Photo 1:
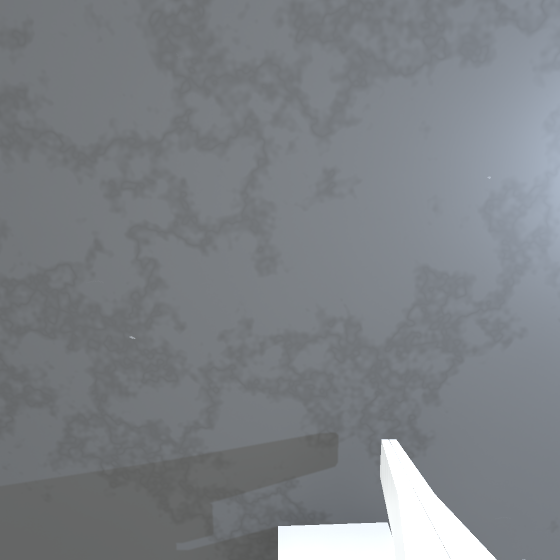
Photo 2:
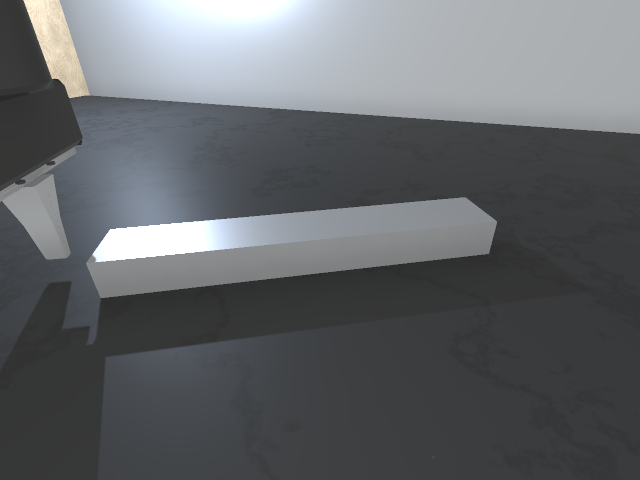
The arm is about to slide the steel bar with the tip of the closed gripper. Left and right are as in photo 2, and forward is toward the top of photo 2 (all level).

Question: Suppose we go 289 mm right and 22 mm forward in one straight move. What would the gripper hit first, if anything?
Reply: The steel bar
